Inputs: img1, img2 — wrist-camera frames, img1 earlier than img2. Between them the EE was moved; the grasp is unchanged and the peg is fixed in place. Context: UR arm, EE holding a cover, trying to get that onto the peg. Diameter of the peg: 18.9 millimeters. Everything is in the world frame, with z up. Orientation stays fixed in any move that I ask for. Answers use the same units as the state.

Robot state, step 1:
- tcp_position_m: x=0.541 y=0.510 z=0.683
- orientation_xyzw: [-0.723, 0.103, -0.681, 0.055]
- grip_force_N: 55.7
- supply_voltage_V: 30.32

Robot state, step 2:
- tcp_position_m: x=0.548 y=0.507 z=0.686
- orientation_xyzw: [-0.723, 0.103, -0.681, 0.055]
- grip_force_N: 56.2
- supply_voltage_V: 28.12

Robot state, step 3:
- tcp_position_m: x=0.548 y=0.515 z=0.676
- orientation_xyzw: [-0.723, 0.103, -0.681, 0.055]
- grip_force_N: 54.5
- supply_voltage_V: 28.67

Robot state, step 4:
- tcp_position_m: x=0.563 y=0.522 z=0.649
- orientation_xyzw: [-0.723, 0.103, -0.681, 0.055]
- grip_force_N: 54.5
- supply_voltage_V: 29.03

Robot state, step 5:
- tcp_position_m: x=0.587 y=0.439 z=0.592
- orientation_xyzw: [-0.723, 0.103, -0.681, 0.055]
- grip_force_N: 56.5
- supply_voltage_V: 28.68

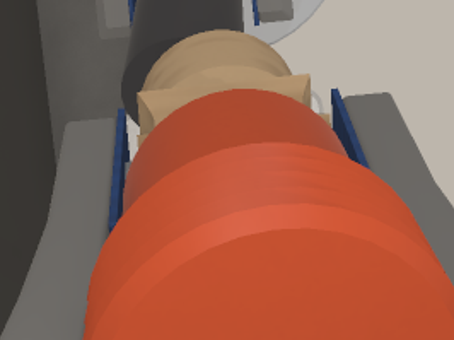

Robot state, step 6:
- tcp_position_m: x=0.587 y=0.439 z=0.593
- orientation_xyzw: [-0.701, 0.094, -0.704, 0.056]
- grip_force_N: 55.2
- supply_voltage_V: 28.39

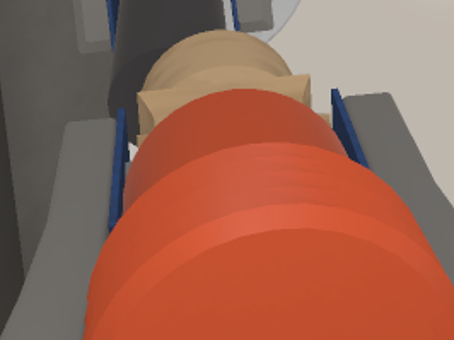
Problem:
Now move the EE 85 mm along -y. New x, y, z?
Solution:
x=0.587 y=0.354 z=0.593

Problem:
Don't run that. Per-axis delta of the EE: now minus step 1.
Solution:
x=0.046 y=-0.071 z=-0.090
